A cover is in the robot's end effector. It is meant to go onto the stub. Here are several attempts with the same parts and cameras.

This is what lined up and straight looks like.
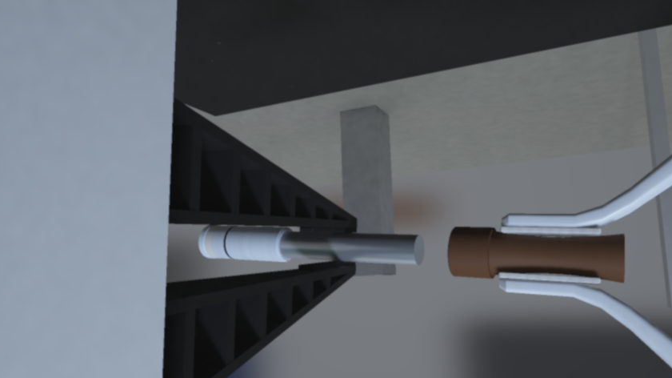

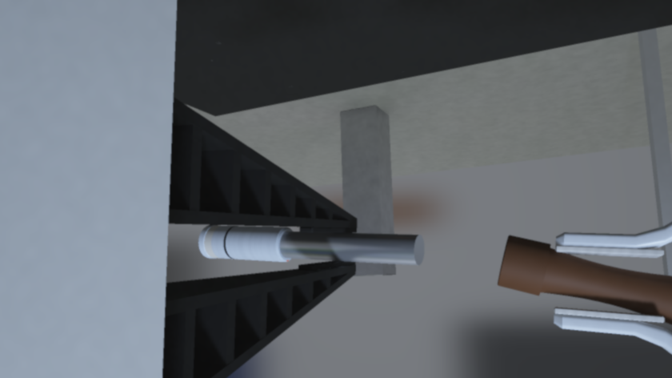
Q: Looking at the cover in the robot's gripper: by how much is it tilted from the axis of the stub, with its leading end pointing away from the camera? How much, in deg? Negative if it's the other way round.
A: -8.9

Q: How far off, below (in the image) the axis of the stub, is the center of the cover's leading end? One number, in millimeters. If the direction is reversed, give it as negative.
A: 1.8

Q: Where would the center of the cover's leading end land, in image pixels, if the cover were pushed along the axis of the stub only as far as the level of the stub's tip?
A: (418, 256)

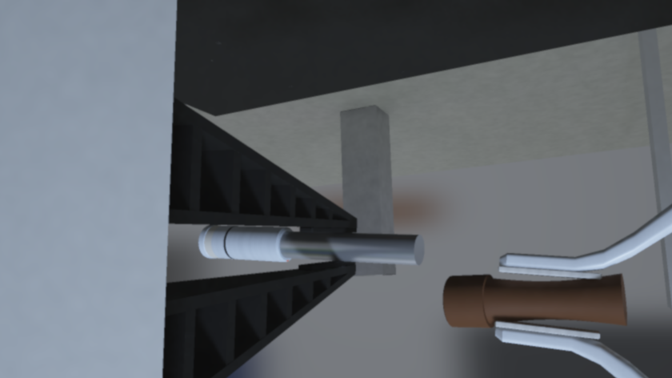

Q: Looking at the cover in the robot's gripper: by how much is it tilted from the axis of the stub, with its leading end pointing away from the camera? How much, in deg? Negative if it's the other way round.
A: 5.4

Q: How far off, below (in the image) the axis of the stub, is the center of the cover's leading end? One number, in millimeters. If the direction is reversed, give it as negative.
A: 13.8

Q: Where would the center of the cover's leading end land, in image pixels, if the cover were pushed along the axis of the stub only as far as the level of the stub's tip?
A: (415, 298)

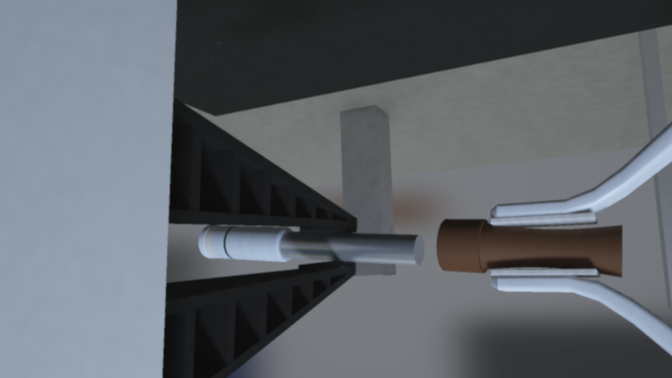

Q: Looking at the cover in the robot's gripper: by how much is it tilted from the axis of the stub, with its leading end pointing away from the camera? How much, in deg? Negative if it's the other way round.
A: 1.6

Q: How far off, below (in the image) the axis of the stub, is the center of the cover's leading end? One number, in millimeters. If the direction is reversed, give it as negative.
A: -1.7

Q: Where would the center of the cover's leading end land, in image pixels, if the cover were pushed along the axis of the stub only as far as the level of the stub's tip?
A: (410, 243)

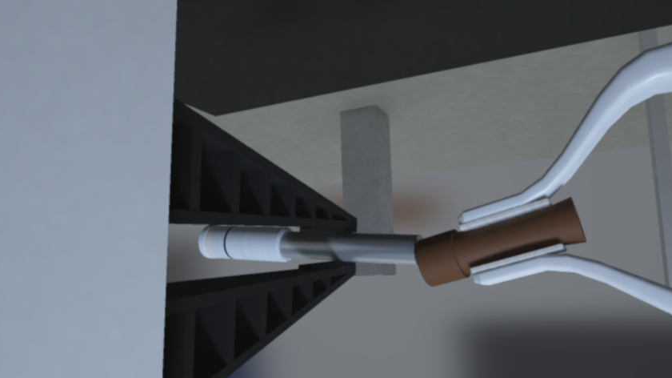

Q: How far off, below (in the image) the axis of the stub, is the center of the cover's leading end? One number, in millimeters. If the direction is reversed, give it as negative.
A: 3.8

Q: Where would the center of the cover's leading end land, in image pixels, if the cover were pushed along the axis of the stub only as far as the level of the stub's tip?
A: (418, 262)

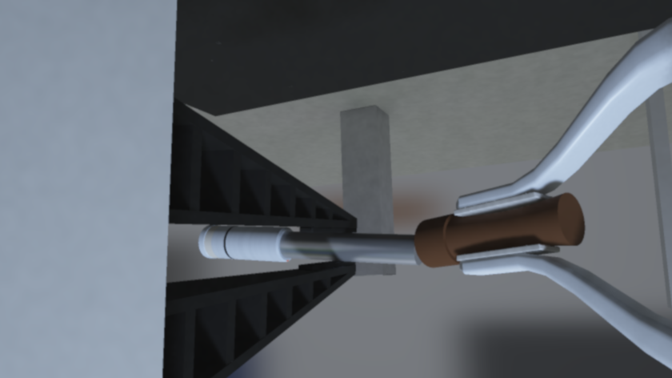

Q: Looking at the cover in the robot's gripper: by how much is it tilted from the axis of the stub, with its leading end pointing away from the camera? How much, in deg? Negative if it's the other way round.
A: 23.8

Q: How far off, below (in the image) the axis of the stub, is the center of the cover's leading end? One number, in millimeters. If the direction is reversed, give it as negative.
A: -2.0

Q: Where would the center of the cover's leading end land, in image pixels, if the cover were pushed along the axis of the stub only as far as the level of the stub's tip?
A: (419, 243)

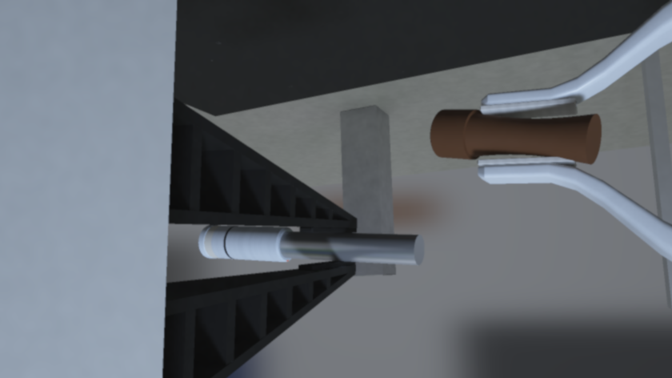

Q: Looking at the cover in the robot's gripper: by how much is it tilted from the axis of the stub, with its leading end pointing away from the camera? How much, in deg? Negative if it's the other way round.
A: 14.5

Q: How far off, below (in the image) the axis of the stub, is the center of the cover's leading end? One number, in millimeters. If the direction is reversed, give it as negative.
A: -33.9

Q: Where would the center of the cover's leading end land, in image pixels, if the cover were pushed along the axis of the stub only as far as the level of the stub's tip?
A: (425, 134)

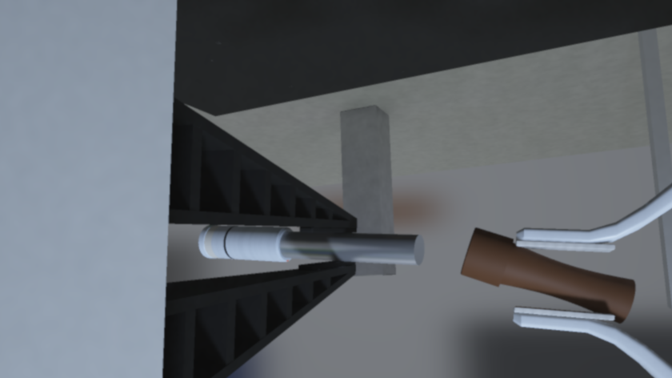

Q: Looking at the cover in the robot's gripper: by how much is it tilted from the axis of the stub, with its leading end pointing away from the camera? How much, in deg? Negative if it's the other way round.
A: -12.6

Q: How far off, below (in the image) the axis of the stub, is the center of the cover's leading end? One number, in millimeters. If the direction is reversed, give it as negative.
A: -0.4

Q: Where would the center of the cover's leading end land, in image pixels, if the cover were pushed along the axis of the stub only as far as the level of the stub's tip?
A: (421, 248)
